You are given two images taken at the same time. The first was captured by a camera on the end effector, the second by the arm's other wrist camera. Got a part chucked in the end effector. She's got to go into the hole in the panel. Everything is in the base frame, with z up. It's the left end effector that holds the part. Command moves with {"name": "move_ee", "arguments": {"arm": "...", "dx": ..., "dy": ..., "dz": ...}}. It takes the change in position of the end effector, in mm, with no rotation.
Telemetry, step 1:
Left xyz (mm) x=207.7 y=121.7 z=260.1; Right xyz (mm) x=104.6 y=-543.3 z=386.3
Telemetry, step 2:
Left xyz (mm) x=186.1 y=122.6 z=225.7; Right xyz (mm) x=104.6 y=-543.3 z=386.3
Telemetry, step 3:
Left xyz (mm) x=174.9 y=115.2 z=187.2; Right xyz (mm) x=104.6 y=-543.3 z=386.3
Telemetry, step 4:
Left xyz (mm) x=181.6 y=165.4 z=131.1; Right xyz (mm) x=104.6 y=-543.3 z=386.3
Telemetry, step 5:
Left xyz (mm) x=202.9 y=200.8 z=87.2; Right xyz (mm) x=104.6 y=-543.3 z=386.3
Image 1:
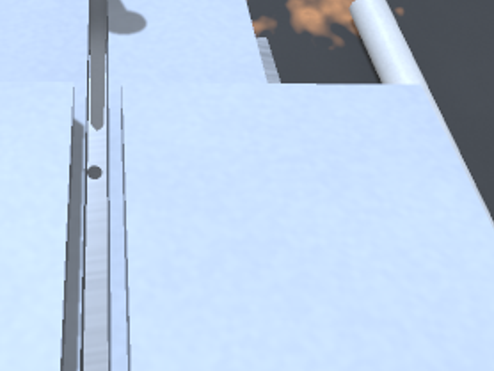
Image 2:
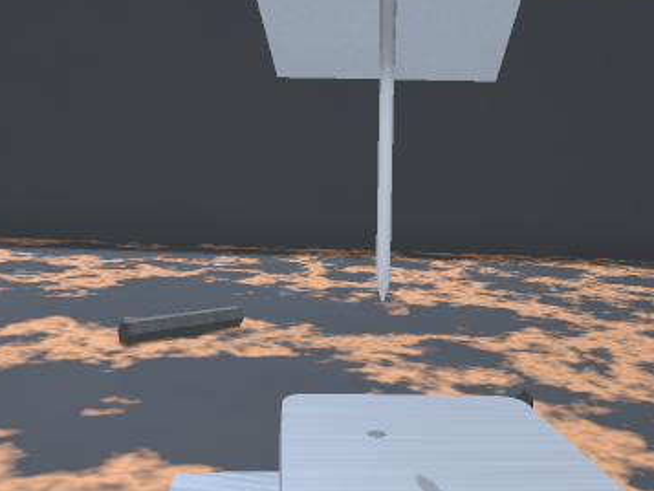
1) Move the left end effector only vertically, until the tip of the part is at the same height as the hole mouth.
{"name": "move_ee", "arguments": {"arm": "left", "dx": 0.0, "dy": 0.0, "dz": -17.8}}
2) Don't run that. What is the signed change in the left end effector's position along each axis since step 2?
x=16.8 y=78.2 z=-138.5
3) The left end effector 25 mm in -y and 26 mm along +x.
{"name": "move_ee", "arguments": {"arm": "left", "dx": 26.0, "dy": -25.0, "dz": 0.0}}
